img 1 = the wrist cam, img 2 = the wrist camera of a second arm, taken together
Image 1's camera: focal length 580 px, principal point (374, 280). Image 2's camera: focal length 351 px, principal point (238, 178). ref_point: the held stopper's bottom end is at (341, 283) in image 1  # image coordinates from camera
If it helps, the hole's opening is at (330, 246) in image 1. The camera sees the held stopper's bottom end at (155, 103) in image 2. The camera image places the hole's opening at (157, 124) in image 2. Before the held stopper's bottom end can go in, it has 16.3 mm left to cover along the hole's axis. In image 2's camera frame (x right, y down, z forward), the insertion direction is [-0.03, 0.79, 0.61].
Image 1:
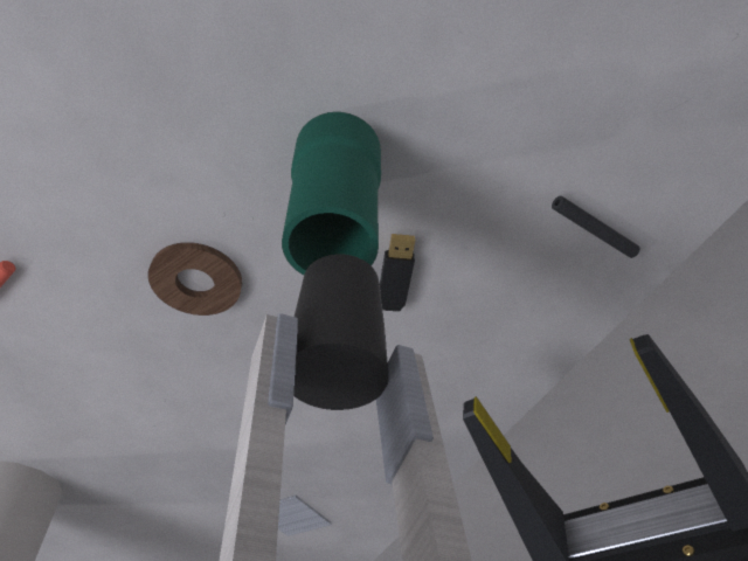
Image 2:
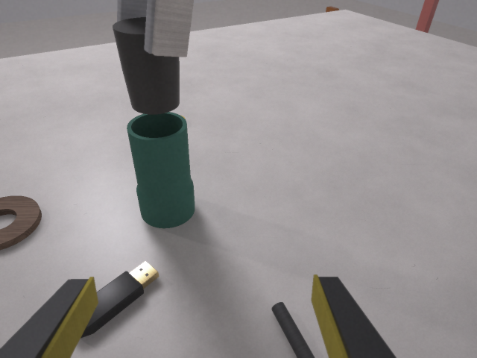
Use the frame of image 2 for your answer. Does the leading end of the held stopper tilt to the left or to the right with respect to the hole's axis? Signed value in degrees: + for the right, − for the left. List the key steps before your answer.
Leading end at (155, 103)
20 mm back along its center line: (151, 68)
If it were straight, that would be at (151, 68)
The difference has a component of 0.0 px to the right
At about 1.96 px/mm, that's 0.0 / 1.96 = 0.0 mm
Its back end leans asin(0.0 / 20) = 0° that way
So: 0
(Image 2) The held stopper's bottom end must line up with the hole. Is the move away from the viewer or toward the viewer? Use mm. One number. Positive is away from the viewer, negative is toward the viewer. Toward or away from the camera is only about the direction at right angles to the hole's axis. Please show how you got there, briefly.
Image 2: leading end at (155, 103), hole at (157, 124)
Image 1: leading end at (341, 283), hole at (330, 246)
Let g be the gap along the axis, d the offset away from image 2's camera, and s the offset to the right in image 2
s ≈ 0.8 mm
In image 2 it looks 11.7 mm out along the axis: 0.88 g + 0.48 d = 11.7
In image 1 it looks 4.8 mm across the axis (right is positive): -0.81 d + 0.58 s = 4.8
Solving: g = 16.2 mm, d = -5.4 mm
So: 5.4
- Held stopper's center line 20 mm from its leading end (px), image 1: (338, 325)
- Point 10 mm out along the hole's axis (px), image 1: (328, 264)
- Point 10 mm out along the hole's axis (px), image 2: (155, 109)
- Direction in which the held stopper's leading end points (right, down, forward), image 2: [-0.03, 0.79, 0.61]
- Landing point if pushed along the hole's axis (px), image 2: (159, 129)
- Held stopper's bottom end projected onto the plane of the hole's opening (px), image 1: (342, 253)
